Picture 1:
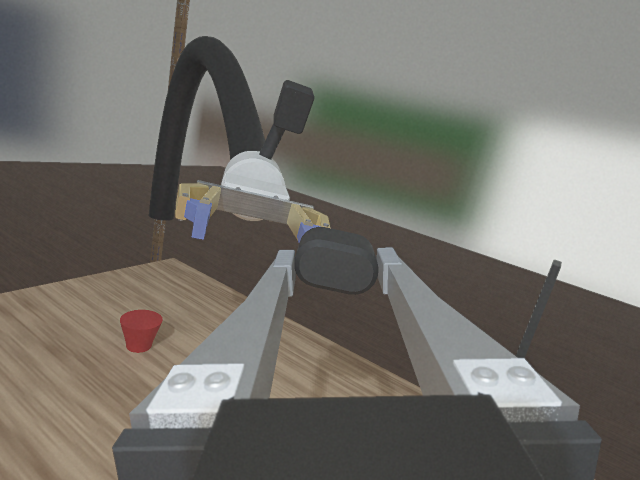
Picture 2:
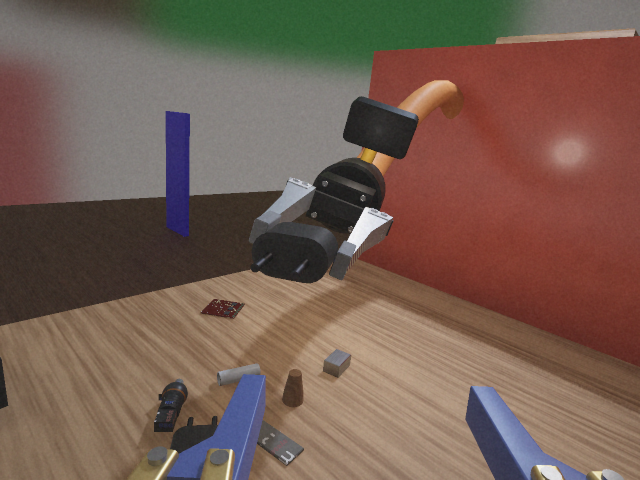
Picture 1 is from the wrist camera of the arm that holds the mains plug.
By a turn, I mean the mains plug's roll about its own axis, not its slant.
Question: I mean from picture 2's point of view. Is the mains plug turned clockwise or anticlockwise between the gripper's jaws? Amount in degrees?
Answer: anticlockwise, 14°
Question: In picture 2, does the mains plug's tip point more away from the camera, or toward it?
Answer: toward
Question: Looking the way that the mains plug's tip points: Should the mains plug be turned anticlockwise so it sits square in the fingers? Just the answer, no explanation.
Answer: yes
